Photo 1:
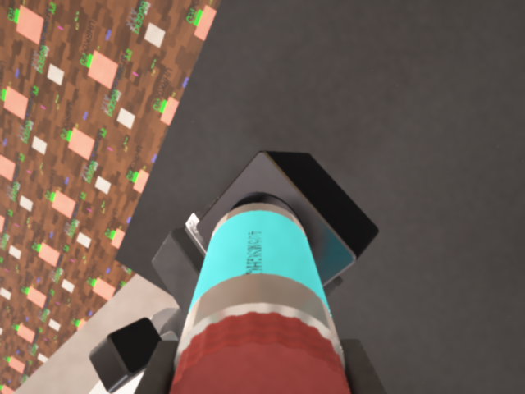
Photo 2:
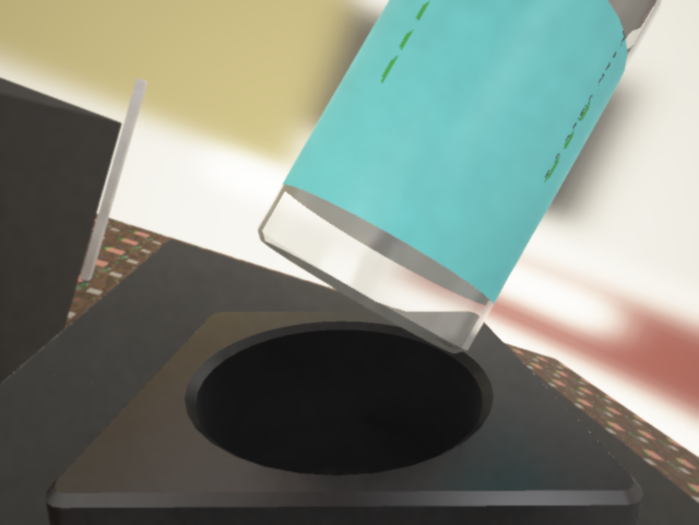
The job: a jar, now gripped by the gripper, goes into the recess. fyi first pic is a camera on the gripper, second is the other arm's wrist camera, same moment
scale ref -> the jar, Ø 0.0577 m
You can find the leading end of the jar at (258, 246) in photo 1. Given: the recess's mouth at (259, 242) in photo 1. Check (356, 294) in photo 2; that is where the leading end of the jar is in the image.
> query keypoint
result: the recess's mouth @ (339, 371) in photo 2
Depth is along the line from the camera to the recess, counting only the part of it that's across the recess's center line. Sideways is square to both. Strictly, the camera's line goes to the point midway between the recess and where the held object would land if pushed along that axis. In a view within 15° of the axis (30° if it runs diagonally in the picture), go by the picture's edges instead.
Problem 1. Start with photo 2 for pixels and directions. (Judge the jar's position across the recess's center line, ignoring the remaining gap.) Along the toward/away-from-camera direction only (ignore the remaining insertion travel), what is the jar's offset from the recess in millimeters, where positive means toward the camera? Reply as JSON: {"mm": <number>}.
{"mm": -8.2}

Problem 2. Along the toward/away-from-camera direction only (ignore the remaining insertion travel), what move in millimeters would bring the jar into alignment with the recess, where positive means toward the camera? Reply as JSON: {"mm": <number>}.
{"mm": 8.2}

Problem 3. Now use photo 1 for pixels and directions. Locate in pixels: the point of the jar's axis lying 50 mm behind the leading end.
(259, 300)

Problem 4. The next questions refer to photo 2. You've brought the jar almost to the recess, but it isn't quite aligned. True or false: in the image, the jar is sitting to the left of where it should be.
False

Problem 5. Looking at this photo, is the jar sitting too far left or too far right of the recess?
It's sitting too far right.

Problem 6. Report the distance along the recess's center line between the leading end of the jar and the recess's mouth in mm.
16.4 mm

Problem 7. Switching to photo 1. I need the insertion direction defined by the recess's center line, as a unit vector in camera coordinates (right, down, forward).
[0.50, -0.09, 0.86]

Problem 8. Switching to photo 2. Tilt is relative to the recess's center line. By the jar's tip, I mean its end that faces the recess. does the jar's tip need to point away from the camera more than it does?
yes

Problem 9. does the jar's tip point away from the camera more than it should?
no

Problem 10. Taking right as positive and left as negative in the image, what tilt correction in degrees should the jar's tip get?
30°

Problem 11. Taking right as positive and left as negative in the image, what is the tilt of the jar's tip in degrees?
-30°

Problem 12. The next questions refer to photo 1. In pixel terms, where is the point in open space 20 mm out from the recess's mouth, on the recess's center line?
(243, 250)

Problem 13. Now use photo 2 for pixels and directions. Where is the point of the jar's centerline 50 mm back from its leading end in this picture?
(456, 120)

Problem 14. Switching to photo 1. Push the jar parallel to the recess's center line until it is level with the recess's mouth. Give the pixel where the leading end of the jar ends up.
(271, 240)

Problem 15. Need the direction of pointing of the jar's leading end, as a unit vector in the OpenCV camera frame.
[0.00, -0.32, 0.95]

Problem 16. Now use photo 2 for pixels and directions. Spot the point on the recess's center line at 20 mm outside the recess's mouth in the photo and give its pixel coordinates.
(339, 289)

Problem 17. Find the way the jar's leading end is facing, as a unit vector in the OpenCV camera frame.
[-0.50, 0.87, -0.02]

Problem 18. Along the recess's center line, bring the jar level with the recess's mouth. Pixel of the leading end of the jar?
(356, 356)
